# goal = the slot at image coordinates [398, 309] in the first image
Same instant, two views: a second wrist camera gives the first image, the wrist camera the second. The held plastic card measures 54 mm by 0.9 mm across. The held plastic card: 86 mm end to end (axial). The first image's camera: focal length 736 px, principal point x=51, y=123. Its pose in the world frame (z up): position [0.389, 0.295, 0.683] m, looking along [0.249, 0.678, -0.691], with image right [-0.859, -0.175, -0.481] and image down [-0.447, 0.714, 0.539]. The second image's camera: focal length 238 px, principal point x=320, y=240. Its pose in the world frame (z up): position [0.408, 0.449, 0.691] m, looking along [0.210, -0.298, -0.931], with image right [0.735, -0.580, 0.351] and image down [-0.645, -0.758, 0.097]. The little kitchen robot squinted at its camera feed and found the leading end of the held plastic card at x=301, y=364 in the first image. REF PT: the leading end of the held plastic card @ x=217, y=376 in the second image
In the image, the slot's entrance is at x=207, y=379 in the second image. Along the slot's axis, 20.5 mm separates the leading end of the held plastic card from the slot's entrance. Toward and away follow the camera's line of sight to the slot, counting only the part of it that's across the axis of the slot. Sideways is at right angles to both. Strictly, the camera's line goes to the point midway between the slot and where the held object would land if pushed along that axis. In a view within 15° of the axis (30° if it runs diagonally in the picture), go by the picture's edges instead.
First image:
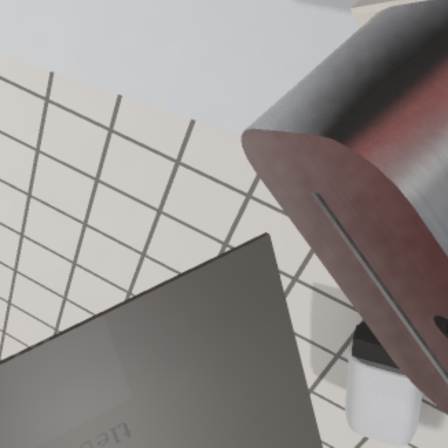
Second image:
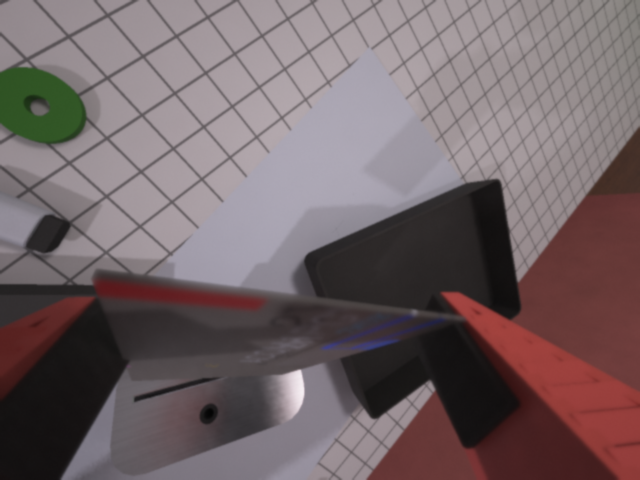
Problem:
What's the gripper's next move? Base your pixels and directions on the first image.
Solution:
Tilt the held plastic card's tail end 14 degrees toward the bottom of the picture and 10 degrees away from the viewer, pivoting on its leading end. Turn it 12 degrees anticlockwise, as seen from its tail end. Shift the held plastic card 5 mm toward the bottom of the picture and 4 mm away from the viewer. Then push it straight in.
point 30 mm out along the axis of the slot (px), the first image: x=280, y=425
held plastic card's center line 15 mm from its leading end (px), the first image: x=227, y=403
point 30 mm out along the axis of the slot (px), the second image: x=195, y=378
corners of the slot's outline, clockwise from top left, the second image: x=134, y=396, x=268, y=360, x=269, y=365, x=134, y=402
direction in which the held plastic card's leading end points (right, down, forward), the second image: [-0.51, 0.51, 0.69]
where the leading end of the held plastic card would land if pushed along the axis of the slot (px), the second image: x=222, y=377
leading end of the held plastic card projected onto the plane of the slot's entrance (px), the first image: x=382, y=285

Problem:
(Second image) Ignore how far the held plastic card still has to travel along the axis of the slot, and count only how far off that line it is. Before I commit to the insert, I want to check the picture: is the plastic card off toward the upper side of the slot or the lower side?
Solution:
It's off toward the upper side in the picture.

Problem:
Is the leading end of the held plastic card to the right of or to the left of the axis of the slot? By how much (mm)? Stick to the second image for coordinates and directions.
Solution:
6 mm right

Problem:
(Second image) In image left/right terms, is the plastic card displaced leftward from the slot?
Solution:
No
